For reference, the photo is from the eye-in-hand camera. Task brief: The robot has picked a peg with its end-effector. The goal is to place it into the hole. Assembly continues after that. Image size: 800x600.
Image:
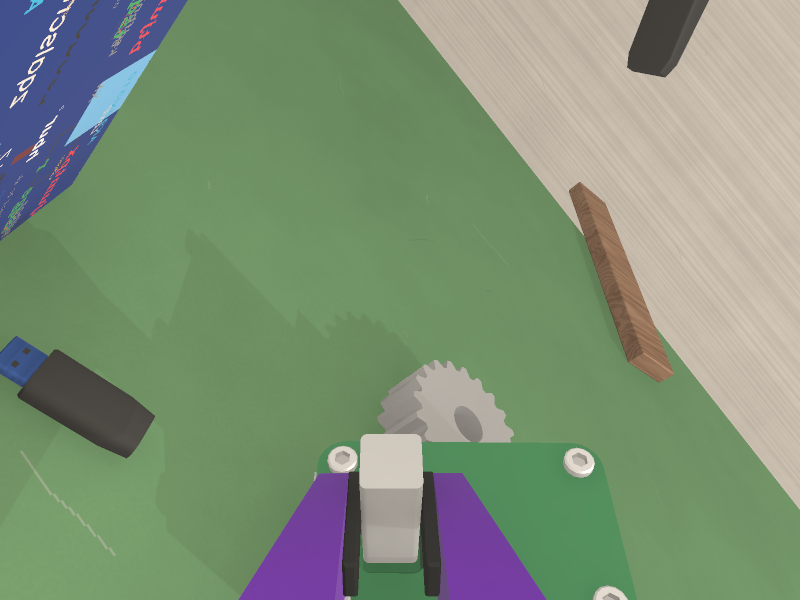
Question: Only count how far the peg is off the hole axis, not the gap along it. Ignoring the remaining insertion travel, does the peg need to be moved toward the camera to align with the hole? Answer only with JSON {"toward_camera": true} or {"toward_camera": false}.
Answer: {"toward_camera": true}
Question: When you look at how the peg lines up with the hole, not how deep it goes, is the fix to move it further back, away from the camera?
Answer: No
